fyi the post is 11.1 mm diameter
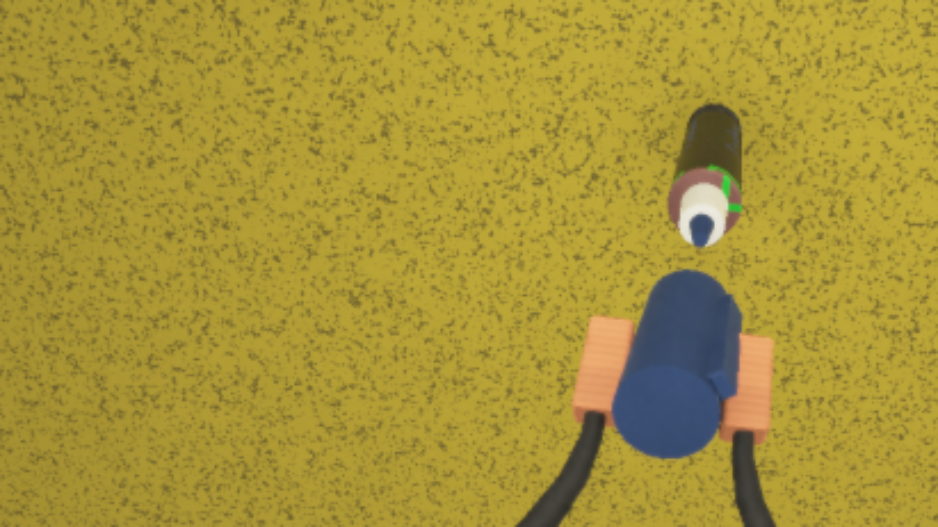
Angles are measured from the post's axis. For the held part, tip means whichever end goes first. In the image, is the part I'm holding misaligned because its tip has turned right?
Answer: Yes

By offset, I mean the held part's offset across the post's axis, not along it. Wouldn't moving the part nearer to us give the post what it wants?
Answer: Yes
